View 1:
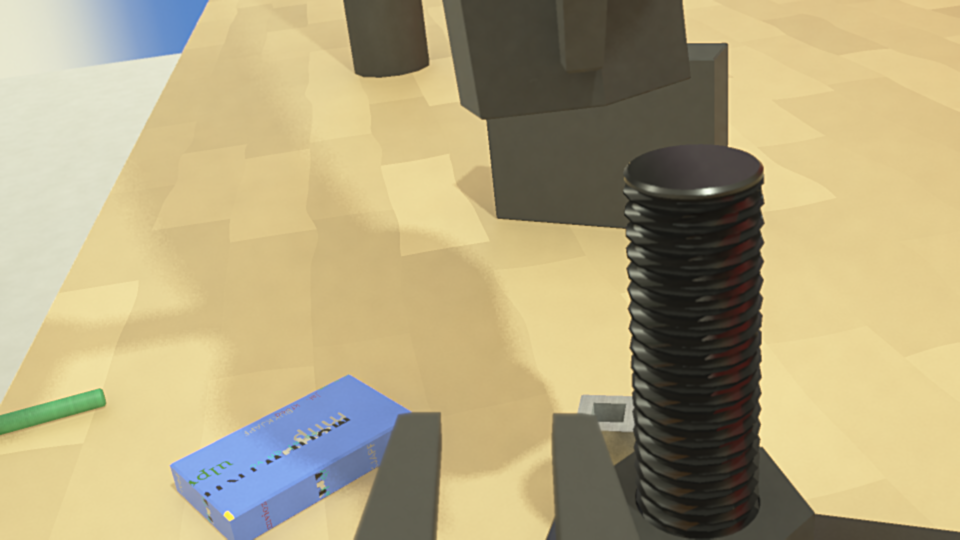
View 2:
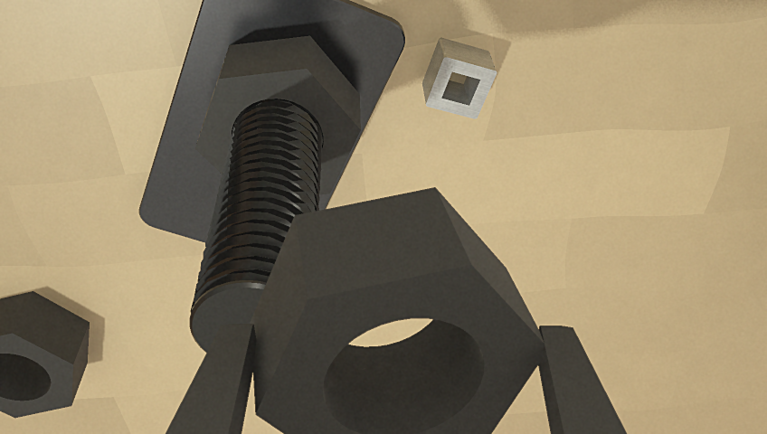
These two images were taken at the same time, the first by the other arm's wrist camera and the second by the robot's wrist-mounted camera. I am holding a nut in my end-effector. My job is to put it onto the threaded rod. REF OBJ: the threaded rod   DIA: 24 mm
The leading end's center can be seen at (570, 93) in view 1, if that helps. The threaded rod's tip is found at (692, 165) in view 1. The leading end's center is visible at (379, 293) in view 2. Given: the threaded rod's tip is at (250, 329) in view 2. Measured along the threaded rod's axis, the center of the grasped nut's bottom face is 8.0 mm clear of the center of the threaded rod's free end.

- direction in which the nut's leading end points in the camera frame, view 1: [0.17, 0.94, 0.29]
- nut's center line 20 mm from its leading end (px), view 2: (404, 379)
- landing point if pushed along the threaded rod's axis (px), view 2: (378, 262)
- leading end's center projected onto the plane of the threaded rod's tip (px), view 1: (573, 134)

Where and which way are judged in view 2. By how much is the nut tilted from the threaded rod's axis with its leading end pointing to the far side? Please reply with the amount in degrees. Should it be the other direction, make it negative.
4

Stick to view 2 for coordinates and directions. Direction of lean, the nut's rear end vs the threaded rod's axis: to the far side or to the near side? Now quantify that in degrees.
near side, 4°

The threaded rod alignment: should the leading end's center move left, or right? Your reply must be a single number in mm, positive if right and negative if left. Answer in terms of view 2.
-22.7

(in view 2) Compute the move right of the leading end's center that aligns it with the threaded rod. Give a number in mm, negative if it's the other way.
-22.7

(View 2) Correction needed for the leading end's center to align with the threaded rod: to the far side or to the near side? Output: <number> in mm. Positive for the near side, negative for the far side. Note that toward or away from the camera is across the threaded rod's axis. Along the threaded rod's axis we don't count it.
-18.2

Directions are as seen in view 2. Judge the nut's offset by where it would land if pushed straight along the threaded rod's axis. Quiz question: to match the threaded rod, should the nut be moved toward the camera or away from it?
Away from it

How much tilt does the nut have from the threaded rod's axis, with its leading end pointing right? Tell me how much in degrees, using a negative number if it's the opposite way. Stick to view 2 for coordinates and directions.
-8

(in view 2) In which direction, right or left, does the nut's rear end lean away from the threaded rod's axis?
right

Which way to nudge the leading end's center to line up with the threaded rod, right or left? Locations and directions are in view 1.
right

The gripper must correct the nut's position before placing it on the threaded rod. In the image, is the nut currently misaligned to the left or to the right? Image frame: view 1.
To the left

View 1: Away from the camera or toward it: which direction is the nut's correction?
Toward the camera.

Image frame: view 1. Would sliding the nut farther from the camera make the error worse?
Yes
